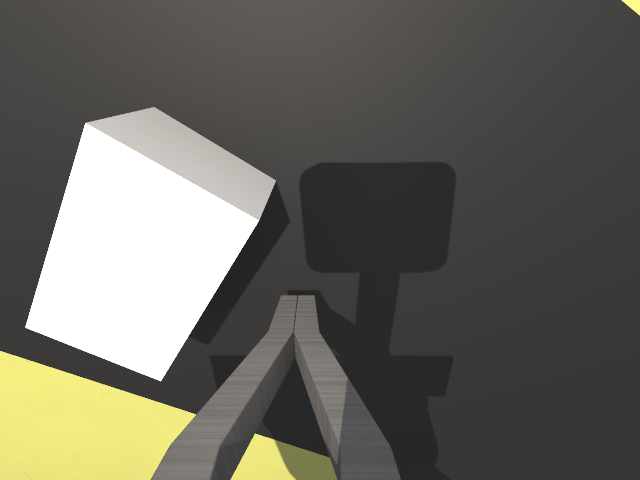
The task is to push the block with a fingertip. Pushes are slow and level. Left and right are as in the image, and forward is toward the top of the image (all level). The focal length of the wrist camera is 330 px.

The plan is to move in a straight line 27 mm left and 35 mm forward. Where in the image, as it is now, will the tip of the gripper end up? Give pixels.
[212, 224]

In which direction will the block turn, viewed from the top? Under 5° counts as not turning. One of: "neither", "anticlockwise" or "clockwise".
anticlockwise

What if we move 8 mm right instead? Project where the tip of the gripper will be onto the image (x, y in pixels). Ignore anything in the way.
[318, 308]

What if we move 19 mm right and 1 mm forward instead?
[347, 307]

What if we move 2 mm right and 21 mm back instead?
[304, 350]
